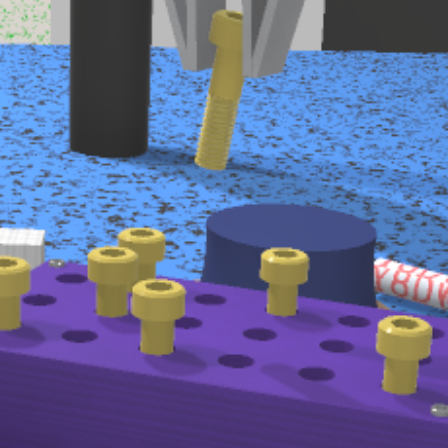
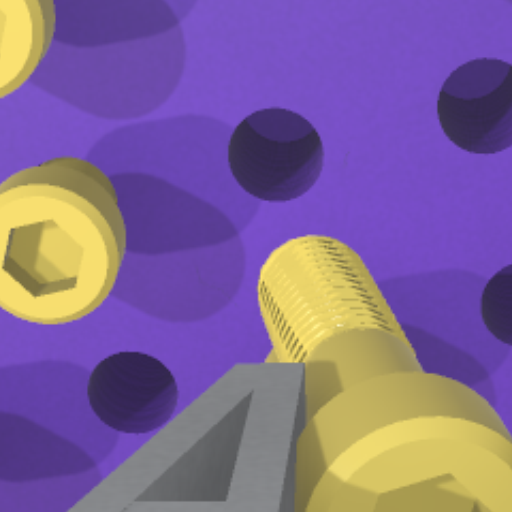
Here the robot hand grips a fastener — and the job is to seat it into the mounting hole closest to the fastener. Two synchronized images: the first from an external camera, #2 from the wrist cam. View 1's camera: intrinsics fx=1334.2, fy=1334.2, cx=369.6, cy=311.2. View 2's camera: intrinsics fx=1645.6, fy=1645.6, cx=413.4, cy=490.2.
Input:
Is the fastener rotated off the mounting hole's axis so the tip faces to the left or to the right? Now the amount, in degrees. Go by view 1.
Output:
Left, 8.3°
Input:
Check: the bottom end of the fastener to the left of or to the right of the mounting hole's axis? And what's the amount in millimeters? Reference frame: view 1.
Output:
Right, 6 mm
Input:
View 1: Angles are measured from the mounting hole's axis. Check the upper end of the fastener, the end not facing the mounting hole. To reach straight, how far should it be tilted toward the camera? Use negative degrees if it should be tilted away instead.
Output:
-5.3°
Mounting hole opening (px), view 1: (185, 322)
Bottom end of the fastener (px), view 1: (210, 164)
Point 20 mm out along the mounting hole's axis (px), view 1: (187, 262)
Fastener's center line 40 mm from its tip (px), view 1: (236, 36)
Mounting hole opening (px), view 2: (275, 155)
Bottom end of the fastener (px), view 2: (312, 287)
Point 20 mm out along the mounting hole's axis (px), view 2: (269, 207)
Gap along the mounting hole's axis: 51 mm
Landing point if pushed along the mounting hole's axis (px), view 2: (319, 133)
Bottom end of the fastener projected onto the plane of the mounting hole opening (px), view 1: (203, 323)
